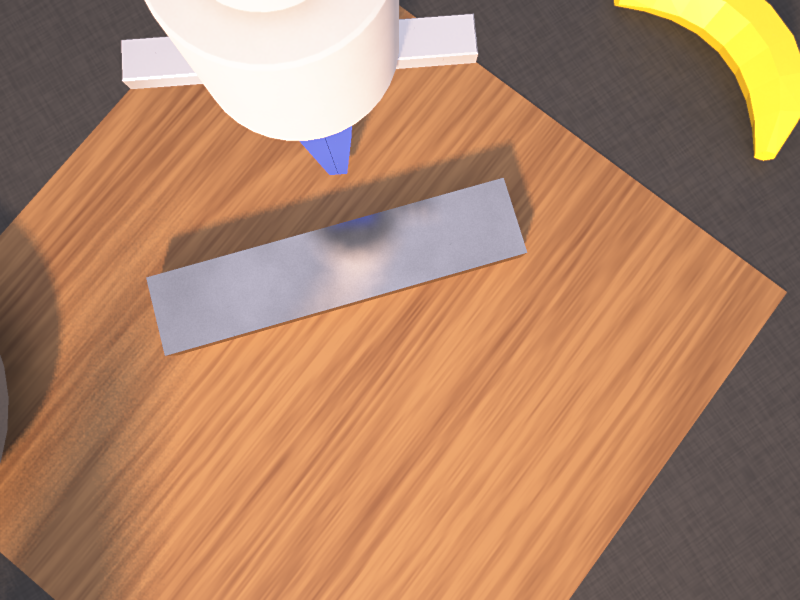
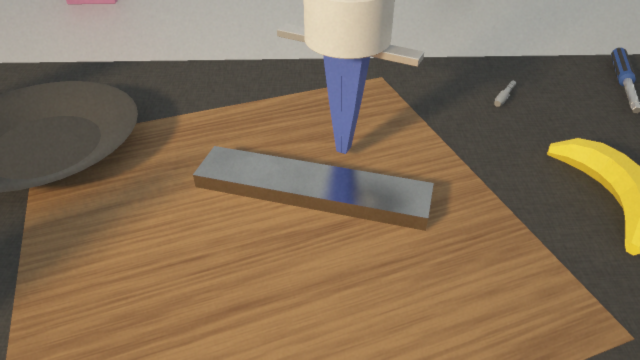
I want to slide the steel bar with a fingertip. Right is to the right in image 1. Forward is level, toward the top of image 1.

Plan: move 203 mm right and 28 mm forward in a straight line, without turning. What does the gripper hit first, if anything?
Nothing
